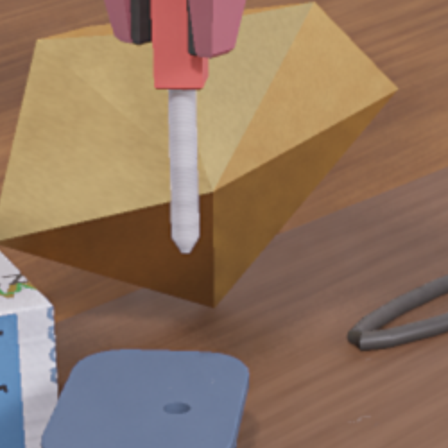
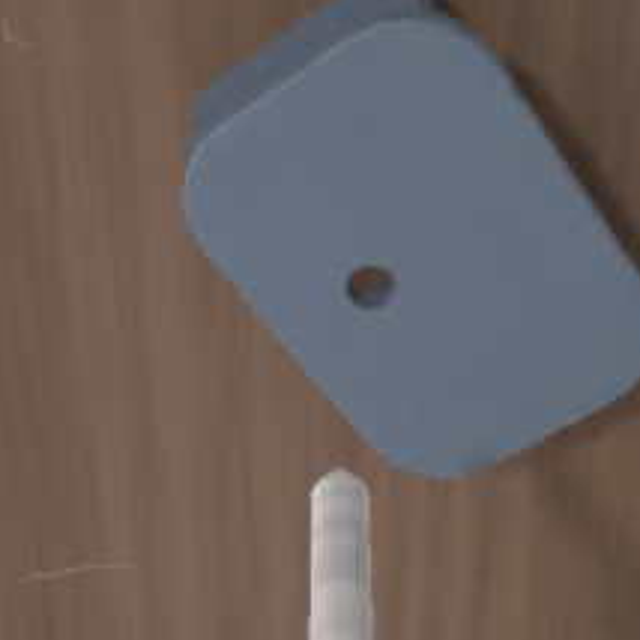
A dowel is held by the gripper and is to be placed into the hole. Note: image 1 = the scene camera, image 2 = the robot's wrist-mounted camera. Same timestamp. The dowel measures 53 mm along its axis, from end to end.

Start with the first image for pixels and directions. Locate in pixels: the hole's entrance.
x=177, y=408

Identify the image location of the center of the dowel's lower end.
x=185, y=251

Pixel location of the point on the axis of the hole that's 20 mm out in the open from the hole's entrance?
x=174, y=313

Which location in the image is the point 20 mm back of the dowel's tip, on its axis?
x=183, y=147

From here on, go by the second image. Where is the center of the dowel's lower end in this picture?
x=340, y=475

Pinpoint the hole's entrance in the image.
x=371, y=287

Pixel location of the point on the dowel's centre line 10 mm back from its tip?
x=340, y=546

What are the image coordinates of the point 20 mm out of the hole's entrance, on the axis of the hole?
x=374, y=392

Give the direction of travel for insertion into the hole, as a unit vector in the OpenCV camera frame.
[0.00, -0.63, 0.78]

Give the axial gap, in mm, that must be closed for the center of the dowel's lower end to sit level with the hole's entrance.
33.3 mm

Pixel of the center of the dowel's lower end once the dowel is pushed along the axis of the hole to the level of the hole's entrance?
x=340, y=286

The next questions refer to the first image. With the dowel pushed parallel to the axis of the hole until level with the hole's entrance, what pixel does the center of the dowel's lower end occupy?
x=189, y=413

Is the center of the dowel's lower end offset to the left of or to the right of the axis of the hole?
Right

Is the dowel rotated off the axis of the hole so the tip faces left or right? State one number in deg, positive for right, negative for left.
0

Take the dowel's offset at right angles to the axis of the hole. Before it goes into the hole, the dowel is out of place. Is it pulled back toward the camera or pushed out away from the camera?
Pulled back

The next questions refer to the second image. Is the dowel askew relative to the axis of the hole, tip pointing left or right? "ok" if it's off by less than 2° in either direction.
ok

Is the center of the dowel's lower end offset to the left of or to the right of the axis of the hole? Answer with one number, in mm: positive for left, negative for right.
3.4
